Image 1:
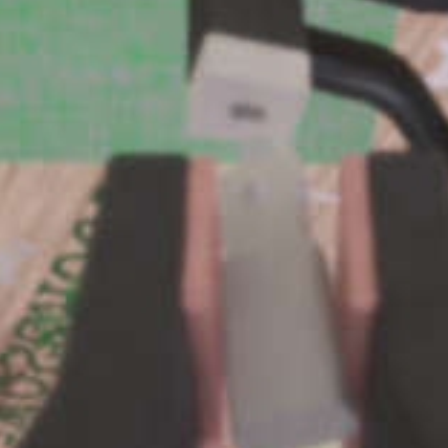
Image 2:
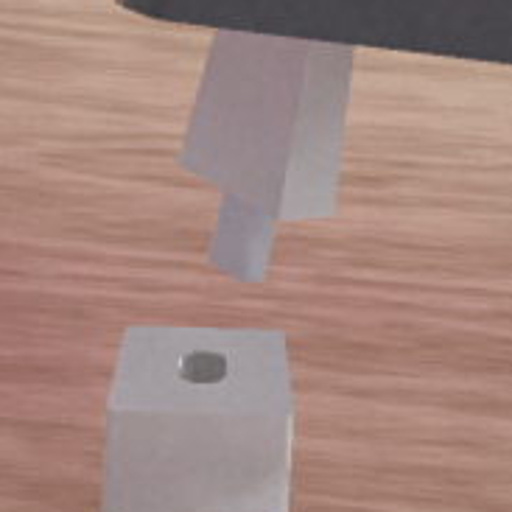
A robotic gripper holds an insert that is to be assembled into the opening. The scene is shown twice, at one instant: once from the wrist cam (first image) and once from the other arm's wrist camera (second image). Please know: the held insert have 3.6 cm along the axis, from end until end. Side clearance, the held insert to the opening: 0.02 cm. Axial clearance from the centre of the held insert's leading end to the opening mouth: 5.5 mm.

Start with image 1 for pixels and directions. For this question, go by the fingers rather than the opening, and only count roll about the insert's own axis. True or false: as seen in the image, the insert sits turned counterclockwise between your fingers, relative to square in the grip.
True
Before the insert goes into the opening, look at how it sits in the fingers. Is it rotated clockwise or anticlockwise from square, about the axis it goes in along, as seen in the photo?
It's rotated anticlockwise from square.
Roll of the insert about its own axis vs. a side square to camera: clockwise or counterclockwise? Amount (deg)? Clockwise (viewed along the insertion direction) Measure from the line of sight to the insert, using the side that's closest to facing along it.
Can't tell exactly from this view: probably between 10° counterclockwise and 39° counterclockwise. A closer look or another angle would help.
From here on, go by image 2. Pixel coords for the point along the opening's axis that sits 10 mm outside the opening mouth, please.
(213,187)
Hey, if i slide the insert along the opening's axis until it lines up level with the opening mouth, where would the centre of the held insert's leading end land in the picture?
(229,367)
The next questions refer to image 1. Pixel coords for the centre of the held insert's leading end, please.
(253,144)
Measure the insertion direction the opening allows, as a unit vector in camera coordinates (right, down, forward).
[-0.06, -0.82, 0.57]
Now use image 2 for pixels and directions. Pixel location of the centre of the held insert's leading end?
(235,269)
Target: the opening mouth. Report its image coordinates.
(203,366)
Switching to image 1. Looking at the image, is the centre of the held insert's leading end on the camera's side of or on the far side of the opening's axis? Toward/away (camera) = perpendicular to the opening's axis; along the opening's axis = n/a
Camera's side
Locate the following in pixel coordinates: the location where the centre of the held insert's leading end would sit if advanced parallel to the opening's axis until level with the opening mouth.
(252,104)
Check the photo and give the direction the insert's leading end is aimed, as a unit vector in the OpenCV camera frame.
[-0.13, -0.73, 0.67]
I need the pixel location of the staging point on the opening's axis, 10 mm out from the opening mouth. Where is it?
(250,187)
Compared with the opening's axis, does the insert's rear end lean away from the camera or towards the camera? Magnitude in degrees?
Towards, 8°
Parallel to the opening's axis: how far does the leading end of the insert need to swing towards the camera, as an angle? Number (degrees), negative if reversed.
+8
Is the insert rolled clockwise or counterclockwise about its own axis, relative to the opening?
Counterclockwise
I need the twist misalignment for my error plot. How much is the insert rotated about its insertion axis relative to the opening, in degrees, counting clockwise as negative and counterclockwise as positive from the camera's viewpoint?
39°
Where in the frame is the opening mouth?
(247,113)
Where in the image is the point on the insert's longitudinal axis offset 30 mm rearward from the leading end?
(286,378)
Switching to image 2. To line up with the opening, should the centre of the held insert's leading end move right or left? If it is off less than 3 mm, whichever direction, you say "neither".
neither
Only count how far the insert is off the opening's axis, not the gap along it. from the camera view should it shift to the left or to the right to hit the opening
to the left
